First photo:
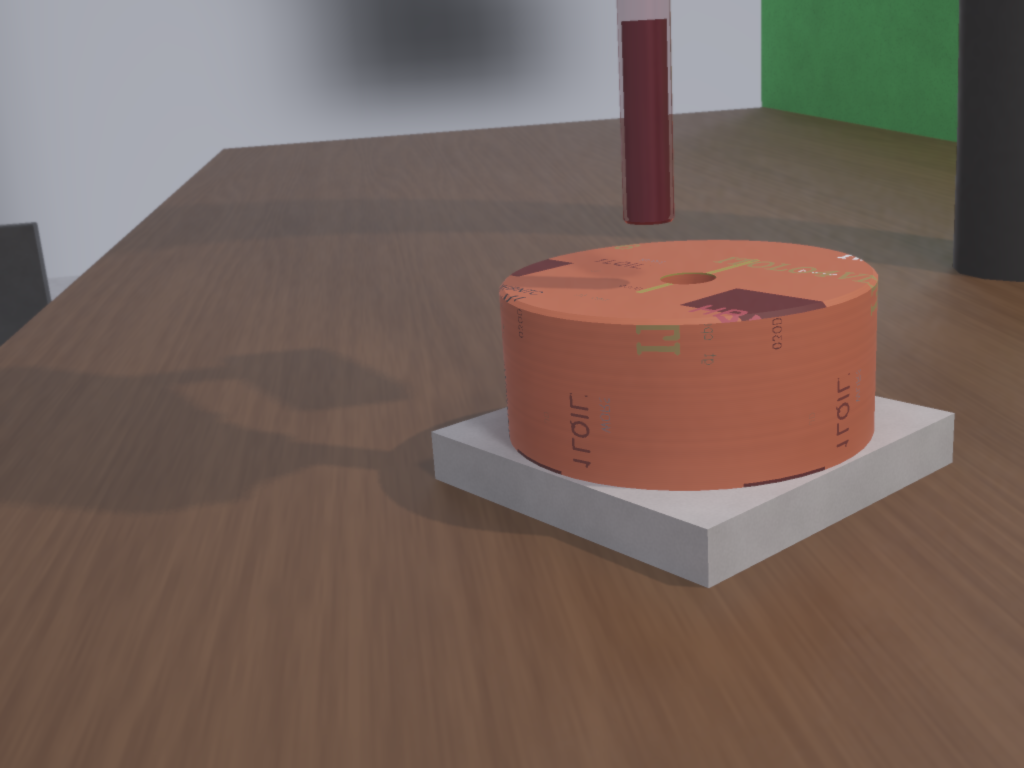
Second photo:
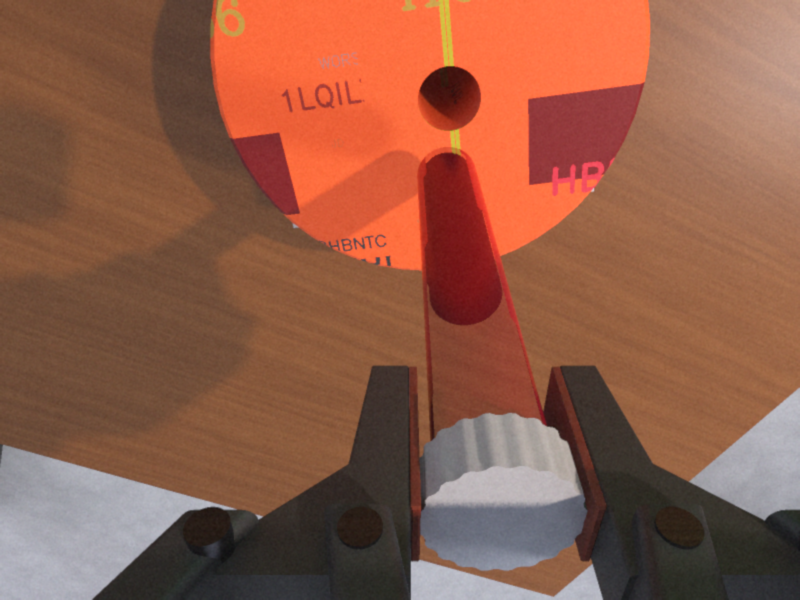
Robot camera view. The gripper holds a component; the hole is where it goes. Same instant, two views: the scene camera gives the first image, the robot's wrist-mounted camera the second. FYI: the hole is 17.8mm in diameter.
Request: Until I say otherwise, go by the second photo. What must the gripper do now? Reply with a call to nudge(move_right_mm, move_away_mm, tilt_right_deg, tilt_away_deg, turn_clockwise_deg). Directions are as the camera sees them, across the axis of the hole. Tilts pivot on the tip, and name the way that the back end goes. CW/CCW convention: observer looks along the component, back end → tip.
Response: nudge(4.5, -13.3, 0, 1, 0)
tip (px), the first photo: (648, 221)
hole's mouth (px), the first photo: (688, 278)
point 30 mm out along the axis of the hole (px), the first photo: (685, 183)
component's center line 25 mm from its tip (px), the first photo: (646, 138)
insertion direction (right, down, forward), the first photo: [0.07, 0.95, 0.29]
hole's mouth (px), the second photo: (449, 99)
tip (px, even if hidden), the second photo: (446, 174)
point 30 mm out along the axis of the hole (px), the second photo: (457, 134)
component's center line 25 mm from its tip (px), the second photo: (452, 214)
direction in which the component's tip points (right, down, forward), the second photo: [0.00, -0.57, 0.82]
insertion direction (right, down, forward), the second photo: [0.00, -0.58, 0.81]
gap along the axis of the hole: 20.1 mm
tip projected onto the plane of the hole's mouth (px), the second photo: (442, 148)
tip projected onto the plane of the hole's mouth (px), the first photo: (650, 284)

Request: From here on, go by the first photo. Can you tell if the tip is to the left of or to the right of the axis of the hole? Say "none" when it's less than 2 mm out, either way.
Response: left
